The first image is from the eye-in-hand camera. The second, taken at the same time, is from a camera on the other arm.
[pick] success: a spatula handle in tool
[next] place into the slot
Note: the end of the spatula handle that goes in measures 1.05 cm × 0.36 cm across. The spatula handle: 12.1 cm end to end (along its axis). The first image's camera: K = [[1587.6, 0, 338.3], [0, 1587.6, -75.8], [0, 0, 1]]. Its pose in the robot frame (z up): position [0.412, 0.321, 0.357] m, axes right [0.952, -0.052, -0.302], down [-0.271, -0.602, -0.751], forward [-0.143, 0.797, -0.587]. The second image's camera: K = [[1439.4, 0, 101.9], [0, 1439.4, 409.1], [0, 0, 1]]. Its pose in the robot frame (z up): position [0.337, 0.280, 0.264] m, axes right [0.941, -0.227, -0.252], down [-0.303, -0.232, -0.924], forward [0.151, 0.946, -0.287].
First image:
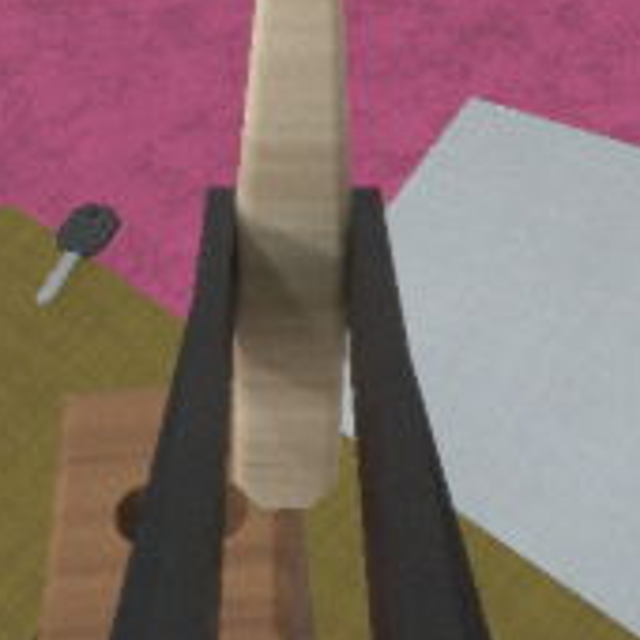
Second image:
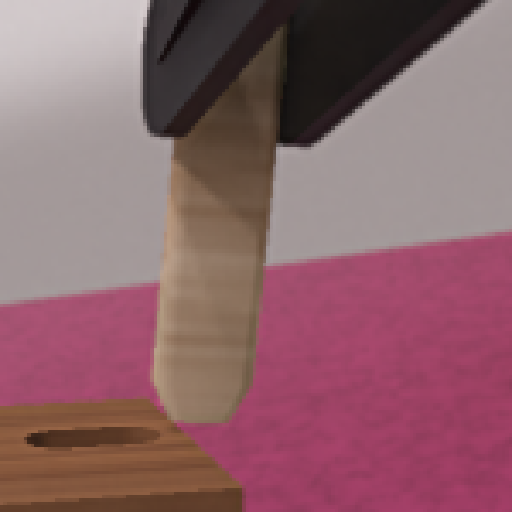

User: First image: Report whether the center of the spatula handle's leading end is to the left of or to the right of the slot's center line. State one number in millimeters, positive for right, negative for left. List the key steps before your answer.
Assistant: Leading end at [286, 499], slot at [181, 511]
Gap along the axis ≈ 1.1 mm
Pushed straight in, it lands at [287, 505]
Its miss has a component of 105.4 px right
Scale that way ≈ 9.74 px/mm
Offset = 105.4 / 9.74 = 10.8 mm
Answer: 10.8

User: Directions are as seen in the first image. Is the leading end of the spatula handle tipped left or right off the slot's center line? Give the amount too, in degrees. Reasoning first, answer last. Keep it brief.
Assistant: Leading end at [286, 499]
50 mm back along its center line: [295, 154]
If it were straight, that would be at [243, 156]
The difference has a component of 51.0 px right
At about 11.91 px/mm, that's 51.0 / 11.91 = 4.3 mm
Its rear end leans asin(4.3 / 50) = 5° that way, so its leading end points left
Answer: 5 degrees left

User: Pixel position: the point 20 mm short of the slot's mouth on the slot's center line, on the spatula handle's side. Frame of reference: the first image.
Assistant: [158, 392]

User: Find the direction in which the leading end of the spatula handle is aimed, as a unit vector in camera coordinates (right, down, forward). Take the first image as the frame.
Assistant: [-0.04, 0.80, 0.60]

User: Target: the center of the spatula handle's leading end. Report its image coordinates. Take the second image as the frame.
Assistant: [198, 420]

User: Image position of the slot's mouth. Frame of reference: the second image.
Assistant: [93, 437]

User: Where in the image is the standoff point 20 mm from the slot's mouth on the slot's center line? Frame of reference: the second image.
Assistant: [91, 238]

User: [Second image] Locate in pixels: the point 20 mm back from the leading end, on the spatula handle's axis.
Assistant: [217, 224]

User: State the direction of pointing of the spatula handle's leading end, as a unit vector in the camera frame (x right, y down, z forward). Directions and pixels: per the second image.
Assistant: [-0.08, 0.97, 0.22]

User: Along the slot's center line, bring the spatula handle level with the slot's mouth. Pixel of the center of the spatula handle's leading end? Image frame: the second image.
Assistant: [198, 430]
